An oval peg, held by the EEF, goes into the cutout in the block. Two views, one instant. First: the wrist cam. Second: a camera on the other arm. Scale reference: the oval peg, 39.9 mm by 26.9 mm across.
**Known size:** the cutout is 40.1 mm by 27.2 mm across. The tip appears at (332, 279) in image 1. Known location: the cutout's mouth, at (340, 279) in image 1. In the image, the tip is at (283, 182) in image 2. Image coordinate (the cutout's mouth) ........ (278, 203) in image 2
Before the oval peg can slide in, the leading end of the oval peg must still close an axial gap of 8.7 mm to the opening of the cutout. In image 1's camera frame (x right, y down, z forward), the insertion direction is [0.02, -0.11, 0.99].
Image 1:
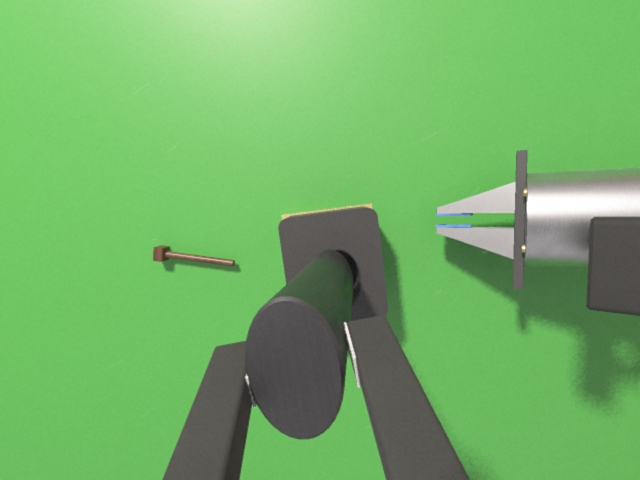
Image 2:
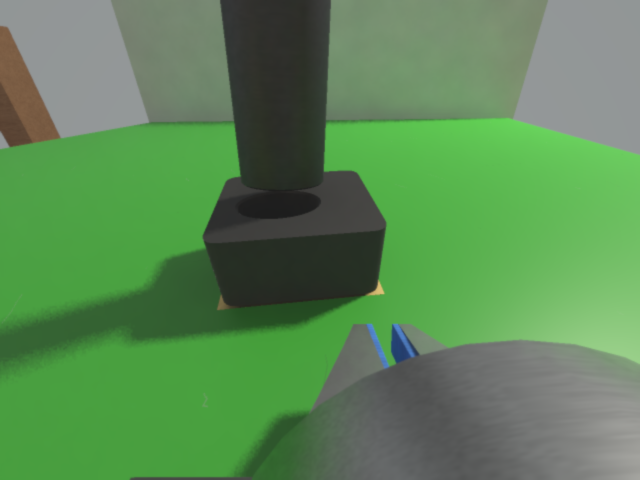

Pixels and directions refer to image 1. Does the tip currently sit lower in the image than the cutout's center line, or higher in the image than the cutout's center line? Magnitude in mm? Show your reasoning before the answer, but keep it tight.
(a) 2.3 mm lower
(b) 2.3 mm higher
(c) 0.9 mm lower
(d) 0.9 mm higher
Tip at (332, 279), cutout at (340, 279)
Gap along the axis ≈ 8.7 mm
Pushed straight in, it lands at (332, 276)
Its miss has a component of 3.3 px toward the top of the picture
Scale that way ≈ 1.43 px/mm
Offset = 3.3 / 1.43 = 2.3 mm
=> b
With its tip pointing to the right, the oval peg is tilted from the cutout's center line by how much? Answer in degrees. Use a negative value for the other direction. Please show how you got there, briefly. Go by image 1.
Tip at (332, 279)
50 mm back along its center line: (326, 294)
If it were straight, that would be at (334, 299)
The difference has a component of 8.2 px to the left
At about 1.89 px/mm, that's 8.2 / 1.89 = 4.3 mm
Its back end leans asin(4.3 / 50) = 5° that way, so its tip points to the right
=> 5
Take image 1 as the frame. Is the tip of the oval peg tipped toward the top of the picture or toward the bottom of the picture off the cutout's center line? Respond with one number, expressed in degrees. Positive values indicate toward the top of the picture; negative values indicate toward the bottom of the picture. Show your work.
Tip at (332, 279)
50 mm back along its center line: (326, 294)
If it were straight, that would be at (334, 299)
The difference has a component of 4.8 px toward the top of the picture
At about 1.84 px/mm, that's 4.8 / 1.84 = 2.6 mm
Its back end leans asin(2.6 / 50) = 3° that way, so its tip points toward the bottom of the picture
=> -3
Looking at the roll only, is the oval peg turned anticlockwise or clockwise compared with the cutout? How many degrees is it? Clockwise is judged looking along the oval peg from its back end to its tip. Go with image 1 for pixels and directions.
3 degrees anticlockwise
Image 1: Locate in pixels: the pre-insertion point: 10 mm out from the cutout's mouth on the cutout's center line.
(341, 282)
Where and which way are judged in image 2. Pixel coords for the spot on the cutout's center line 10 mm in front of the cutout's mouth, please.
(276, 184)
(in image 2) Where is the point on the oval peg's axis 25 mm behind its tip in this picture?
(281, 127)
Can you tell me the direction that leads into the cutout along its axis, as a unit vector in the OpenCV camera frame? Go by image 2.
[0.02, 0.81, 0.58]
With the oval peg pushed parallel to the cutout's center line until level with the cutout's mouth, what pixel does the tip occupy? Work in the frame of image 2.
(284, 198)
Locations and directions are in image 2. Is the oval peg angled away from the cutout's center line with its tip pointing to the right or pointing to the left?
Left
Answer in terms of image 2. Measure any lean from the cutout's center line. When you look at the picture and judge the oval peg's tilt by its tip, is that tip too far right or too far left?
The tip is too far left.
